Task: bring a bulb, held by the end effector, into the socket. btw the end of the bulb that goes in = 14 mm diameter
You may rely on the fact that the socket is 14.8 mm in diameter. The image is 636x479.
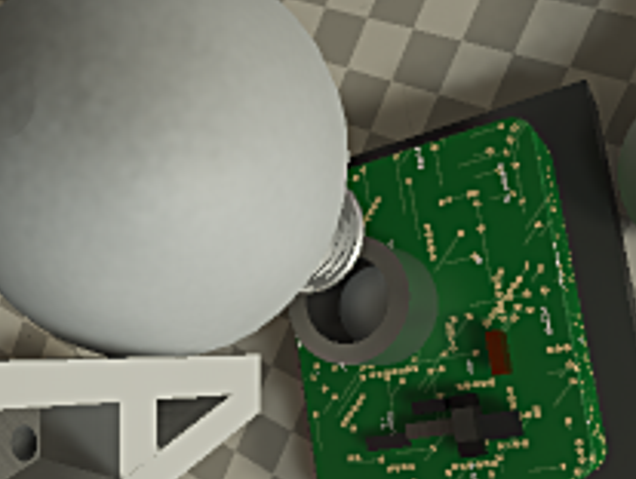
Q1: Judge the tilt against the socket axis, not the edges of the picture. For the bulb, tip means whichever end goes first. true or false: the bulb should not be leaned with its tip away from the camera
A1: true

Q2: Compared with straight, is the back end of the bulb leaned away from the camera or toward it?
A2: Toward the camera

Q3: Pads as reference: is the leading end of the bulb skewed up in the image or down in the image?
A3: down

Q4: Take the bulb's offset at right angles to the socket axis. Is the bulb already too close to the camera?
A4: Yes

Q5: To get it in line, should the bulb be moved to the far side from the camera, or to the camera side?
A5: To the far side from the camera, 10.7 mm.

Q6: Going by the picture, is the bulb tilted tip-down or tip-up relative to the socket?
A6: tip-down

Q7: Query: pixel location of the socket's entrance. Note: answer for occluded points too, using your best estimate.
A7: (346, 299)

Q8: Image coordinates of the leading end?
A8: (309, 236)

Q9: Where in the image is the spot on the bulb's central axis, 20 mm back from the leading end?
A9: (225, 198)

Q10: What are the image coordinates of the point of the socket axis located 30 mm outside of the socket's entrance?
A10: (257, 280)

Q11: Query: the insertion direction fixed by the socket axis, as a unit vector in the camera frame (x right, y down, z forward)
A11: [0.53, 0.02, 0.85]

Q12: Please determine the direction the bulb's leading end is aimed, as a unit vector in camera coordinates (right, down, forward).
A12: [0.50, 0.04, 0.87]

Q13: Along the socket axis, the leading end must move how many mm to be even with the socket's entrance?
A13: 39.4 mm

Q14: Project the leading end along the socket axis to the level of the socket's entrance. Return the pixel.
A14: (418, 274)

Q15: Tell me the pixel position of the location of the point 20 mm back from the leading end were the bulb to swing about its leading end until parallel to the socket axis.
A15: (217, 203)
